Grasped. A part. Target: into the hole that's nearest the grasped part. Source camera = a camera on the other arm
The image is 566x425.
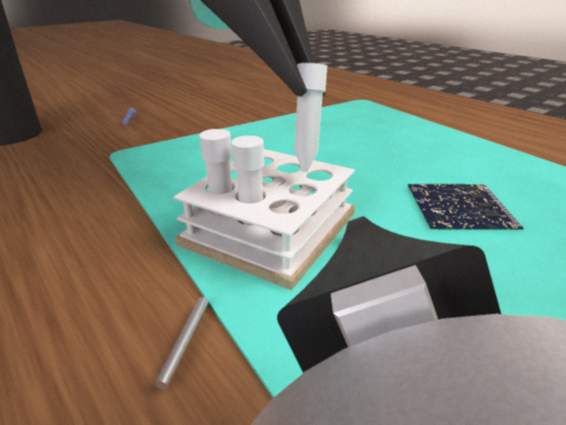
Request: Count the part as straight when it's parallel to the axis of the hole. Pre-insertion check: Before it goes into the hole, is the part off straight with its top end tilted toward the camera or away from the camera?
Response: Its top end is tilted 19.5° away from the camera.
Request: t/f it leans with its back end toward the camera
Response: false
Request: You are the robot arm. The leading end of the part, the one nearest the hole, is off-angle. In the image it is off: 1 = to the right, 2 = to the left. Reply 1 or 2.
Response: 2
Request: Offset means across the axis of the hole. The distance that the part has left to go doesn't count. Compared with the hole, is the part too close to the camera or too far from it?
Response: Too far
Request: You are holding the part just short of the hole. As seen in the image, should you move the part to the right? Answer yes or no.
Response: No
